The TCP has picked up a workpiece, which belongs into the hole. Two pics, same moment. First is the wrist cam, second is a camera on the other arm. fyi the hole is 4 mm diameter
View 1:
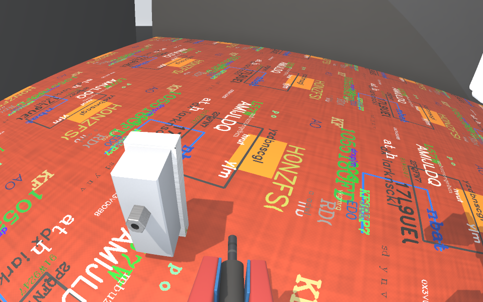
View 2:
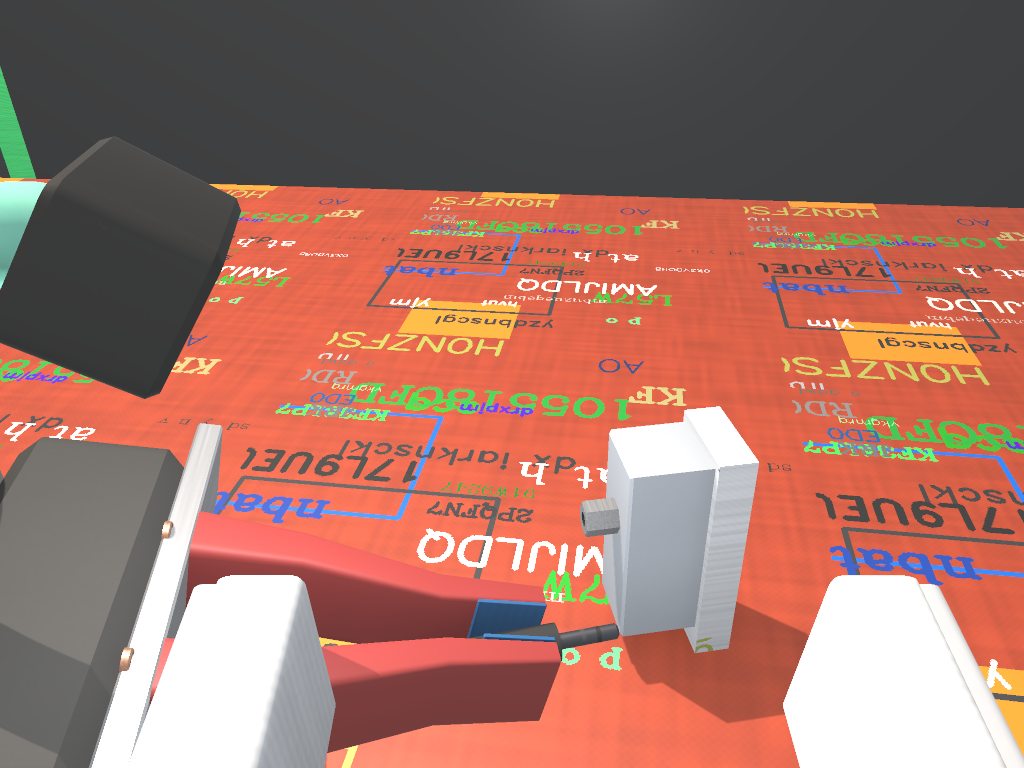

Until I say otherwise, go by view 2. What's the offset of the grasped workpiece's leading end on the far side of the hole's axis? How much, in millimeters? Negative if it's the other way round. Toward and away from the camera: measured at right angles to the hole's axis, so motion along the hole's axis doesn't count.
-33.4
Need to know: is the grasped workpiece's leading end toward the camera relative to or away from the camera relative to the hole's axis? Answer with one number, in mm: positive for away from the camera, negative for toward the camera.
-33.4
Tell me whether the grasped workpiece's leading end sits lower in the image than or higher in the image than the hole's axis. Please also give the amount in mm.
lower, 27.5 mm
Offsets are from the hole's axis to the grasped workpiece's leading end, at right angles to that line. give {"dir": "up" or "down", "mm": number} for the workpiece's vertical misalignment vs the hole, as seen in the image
{"dir": "down", "mm": 27.5}
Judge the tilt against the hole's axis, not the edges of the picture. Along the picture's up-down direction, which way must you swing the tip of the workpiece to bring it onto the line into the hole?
Downward
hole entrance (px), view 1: (135, 226)
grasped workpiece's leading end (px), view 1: (232, 236)
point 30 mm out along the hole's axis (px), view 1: (112, 284)
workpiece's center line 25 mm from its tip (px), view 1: (231, 291)
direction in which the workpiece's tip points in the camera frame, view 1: [-0.01, -0.57, 0.82]
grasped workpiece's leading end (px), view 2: (617, 630)
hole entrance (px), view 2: (583, 519)
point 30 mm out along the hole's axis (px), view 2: (474, 532)
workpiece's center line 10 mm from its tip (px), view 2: (574, 638)
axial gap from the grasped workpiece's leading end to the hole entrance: 2.3 mm
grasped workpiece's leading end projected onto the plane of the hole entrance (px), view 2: (627, 629)
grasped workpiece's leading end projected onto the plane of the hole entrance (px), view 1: (232, 232)
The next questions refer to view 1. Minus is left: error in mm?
40.8 mm
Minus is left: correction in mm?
-40.8 mm
